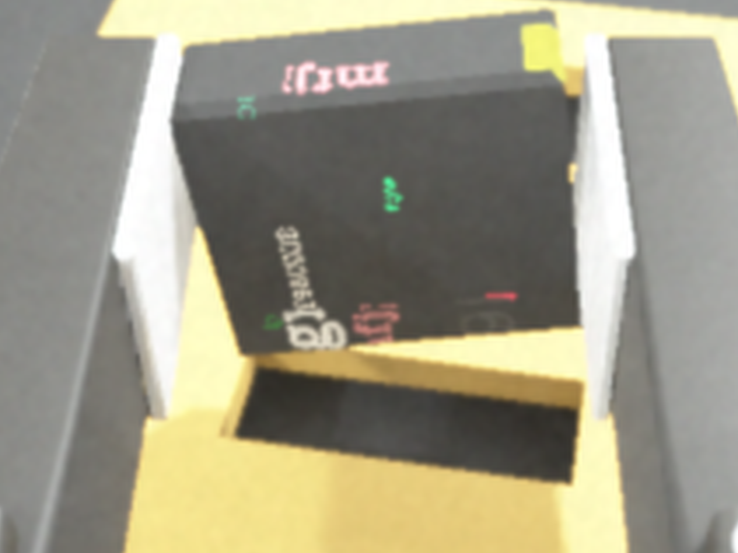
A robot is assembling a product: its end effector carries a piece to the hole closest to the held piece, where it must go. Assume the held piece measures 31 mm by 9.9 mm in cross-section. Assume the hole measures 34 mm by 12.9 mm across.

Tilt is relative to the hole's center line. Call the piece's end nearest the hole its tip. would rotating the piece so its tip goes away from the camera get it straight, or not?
yes
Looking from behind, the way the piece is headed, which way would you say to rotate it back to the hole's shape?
Clockwise.
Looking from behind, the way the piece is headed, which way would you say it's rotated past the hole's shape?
Counterclockwise.
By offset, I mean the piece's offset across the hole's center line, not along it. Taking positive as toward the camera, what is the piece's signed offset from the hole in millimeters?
-1.4 mm
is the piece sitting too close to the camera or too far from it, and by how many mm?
too far from the camera, 1.4 mm
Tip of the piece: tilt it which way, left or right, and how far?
7.0° to the left
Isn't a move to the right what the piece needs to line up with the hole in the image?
No
